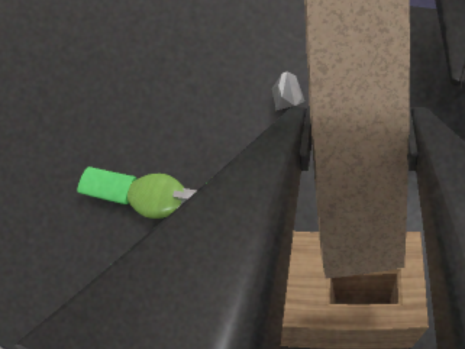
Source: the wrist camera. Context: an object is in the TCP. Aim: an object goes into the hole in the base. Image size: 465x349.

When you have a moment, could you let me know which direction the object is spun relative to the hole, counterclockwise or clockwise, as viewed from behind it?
Counterclockwise

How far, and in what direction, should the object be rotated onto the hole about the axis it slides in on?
11 degrees clockwise

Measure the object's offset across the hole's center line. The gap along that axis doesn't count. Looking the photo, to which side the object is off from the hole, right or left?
Left

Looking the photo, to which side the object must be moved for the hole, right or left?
Right

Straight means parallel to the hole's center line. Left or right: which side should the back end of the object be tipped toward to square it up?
Right

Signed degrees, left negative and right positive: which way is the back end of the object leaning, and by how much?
-2°

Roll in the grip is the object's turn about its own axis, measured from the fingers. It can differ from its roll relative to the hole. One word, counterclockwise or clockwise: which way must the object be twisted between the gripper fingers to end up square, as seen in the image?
clockwise

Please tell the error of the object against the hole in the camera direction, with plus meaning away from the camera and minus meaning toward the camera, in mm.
+1.6 mm

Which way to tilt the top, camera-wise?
Toward the camera.

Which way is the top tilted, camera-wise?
Away from the camera.
